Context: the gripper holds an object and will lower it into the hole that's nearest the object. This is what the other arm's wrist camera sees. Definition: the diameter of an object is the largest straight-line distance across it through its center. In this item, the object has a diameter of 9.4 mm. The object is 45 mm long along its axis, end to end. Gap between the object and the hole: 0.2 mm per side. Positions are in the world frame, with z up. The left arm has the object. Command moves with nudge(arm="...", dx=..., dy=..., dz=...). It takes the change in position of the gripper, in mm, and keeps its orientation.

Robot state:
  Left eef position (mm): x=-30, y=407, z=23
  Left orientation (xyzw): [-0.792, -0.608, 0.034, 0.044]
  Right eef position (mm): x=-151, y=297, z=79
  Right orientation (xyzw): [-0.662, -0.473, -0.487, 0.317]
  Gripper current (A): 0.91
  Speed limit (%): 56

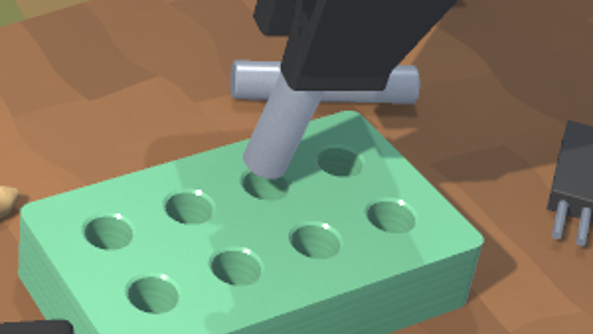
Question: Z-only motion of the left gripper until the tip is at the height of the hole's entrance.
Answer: nudge(arm="left", dx=0, dy=0, dz=-5)

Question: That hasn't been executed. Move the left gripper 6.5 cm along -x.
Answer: nudge(arm="left", dx=-65, dy=0, dz=0)
